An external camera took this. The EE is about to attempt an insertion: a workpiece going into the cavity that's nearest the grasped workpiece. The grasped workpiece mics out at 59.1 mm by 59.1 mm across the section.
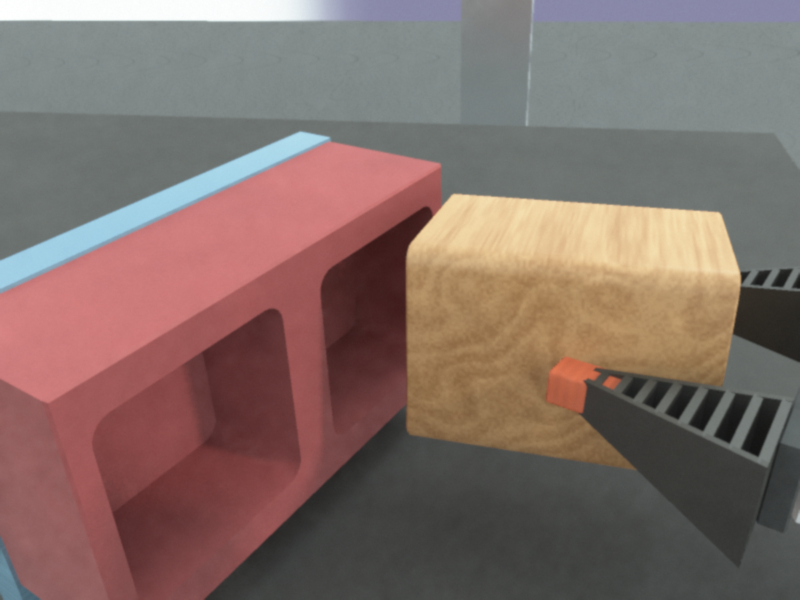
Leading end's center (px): (432, 308)
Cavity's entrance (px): (385, 318)
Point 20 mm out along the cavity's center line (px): (437, 336)
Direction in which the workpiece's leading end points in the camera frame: [-0.96, -0.10, 0.26]
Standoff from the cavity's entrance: 18 mm
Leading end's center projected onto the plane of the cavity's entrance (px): (382, 293)
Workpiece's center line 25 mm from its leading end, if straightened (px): (505, 330)
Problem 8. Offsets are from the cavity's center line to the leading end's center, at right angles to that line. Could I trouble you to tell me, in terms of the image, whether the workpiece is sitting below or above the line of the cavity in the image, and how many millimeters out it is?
Above, 8 mm
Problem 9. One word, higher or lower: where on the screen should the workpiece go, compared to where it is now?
lower
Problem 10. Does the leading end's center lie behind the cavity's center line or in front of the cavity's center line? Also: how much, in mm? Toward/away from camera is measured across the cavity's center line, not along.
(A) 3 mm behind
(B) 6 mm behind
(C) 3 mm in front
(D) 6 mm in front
D
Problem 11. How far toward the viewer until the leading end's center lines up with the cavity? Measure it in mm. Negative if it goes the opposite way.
-6
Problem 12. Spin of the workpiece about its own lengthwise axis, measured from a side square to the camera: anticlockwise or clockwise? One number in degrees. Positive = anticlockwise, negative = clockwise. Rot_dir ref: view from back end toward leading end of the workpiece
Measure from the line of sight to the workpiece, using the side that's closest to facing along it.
+24
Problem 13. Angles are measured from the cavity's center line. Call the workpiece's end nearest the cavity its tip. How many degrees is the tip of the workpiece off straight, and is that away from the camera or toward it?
14°, toward the camera
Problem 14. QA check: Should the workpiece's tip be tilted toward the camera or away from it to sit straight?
The tip should be tilted 14° away from the camera.
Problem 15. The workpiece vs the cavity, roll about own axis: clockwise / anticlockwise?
Clockwise
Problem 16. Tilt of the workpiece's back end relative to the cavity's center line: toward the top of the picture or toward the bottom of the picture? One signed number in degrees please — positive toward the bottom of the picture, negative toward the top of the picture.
-11
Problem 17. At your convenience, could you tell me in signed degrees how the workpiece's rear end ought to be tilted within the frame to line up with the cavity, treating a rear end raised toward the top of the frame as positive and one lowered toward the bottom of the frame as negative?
-11°
